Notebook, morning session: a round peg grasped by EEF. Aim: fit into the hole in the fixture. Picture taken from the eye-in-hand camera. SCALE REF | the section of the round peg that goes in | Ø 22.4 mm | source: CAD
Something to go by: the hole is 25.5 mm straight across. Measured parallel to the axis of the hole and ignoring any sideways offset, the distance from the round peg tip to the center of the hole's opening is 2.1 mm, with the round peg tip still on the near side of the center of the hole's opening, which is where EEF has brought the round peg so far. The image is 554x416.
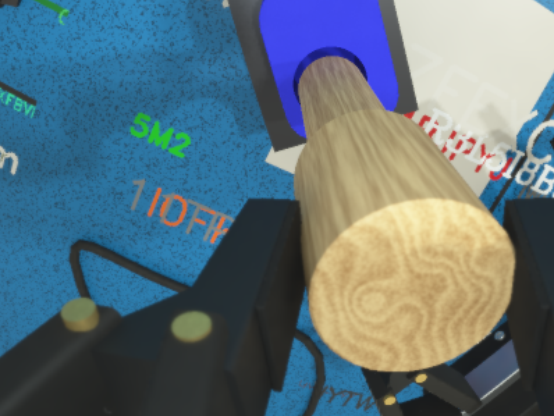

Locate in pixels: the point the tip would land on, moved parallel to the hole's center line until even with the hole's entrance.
[330, 87]
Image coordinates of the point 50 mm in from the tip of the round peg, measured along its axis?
[352, 140]
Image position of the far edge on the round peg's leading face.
[343, 117]
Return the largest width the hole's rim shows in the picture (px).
75 px
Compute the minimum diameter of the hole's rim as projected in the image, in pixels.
72 px
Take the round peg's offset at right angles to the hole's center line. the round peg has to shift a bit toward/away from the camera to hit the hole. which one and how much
toward, 1.2 mm
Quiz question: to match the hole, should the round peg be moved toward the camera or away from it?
Toward it
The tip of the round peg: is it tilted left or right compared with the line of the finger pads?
Left
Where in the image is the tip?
[331, 88]
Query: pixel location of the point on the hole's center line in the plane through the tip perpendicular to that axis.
[331, 85]
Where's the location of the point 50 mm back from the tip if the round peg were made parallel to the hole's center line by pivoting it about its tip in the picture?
[352, 141]
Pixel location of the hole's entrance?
[330, 83]
